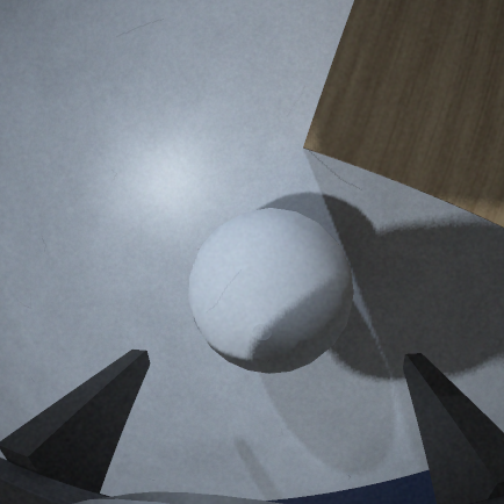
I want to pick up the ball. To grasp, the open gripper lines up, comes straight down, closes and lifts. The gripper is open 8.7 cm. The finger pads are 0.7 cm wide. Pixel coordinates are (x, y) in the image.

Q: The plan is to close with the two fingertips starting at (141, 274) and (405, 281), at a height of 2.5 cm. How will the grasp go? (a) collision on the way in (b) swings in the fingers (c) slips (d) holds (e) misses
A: d
